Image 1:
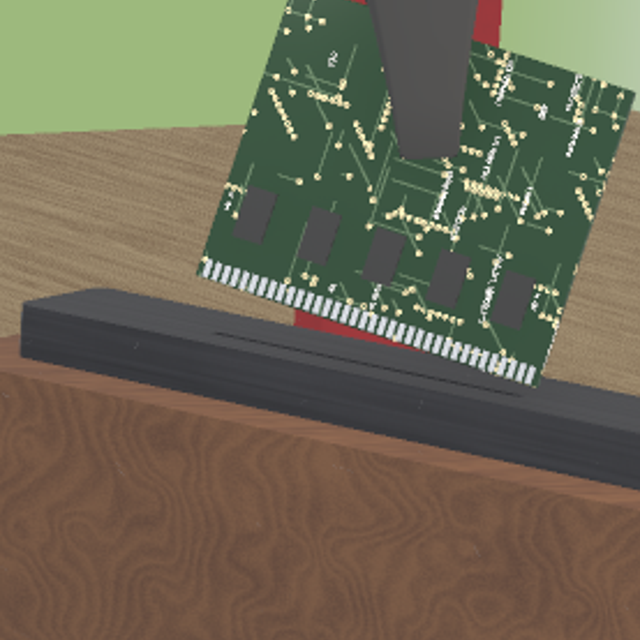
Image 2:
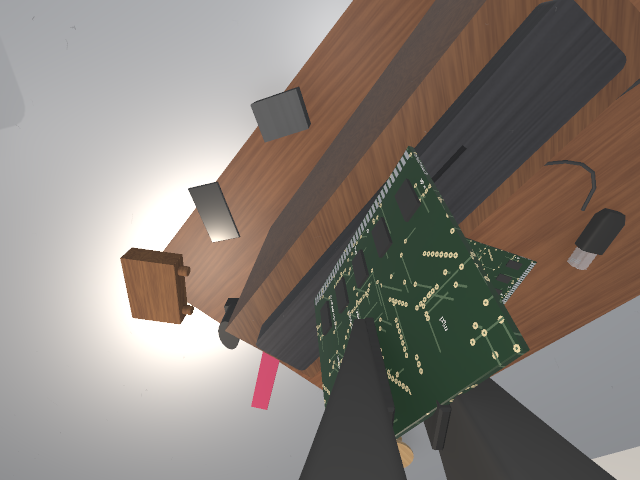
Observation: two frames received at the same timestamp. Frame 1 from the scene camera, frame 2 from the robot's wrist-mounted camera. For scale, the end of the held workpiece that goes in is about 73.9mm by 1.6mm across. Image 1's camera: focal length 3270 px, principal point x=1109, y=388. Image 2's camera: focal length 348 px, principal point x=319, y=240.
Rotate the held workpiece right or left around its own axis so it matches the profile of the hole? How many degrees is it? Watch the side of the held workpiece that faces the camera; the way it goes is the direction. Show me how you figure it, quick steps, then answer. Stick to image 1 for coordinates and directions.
Across its leading end, its midline runs from x=203, y=278 to x=529, y=386
Matched to the hole, that would run from x=222, y=283 to x=514, y=382
So it's rolled about 14° right
=> left, 14°

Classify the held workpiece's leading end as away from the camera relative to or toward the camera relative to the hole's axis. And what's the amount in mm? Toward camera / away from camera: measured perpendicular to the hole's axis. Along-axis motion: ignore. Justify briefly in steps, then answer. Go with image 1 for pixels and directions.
Image 1: leading end at x=365, y=332, hole at x=364, y=363
Image 2: leading end at x=354, y=237, hole at x=388, y=228
Let g be the gap along the axis, d the offset away from image 1's camera, and s the offset to the right in image 1
s ≈ -0.2 mm
In image 1 it looks 6.4 mm out along the axis: 0.98 g + 0.22 d = 6.4
In image 2 it looks -12.1 mm across the axis (right is positive): 0.95 d - 0.31 s = -12.1
Solving: g = 9.4 mm, d = -12.8 mm
=> toward, 12.8 mm

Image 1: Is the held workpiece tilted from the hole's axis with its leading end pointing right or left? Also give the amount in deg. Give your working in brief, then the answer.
Leading end at x=365, y=332
30 mm back along its center line: x=413, y=190
If it were straight, that would be at x=375, y=185
The difference has a component of 38.1 px right
At about 5.12 px/mm, that's 38.1 / 5.12 = 7.4 mm
Its tail end leans asin(7.4 / 30) = 14° that way, so its leading end points left
=> left, 14°

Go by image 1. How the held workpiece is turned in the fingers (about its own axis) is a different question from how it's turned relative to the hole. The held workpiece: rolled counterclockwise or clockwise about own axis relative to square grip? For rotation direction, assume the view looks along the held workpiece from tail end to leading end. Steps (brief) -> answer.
Across its leading end, its midline runs from x=203, y=278 to x=529, y=386
Square in the fingers, that would run from x=191, y=276 to x=534, y=386
So it's rolled about 22° clockwise
=> clockwise

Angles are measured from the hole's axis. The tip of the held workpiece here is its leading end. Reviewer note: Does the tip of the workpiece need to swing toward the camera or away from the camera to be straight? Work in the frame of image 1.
The tip needs to swing 11° away from the camera.

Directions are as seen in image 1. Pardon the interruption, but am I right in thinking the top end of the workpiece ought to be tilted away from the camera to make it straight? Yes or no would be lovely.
No
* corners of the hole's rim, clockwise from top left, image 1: x=215, y=334, x=221, y=333, x=518, y=394, x=512, y=395
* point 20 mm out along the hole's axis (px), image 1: x=370, y=268
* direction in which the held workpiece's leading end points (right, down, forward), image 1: [-0.31, 0.95, -0.03]
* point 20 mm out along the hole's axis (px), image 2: x=394, y=256
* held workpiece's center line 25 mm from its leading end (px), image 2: x=368, y=295
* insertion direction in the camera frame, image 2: [0.08, -0.49, 0.87]
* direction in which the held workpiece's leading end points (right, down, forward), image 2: [-0.09, -0.69, 0.72]
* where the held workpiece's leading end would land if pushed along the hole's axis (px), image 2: x=353, y=225
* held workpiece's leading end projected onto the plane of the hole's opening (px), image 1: x=362, y=377
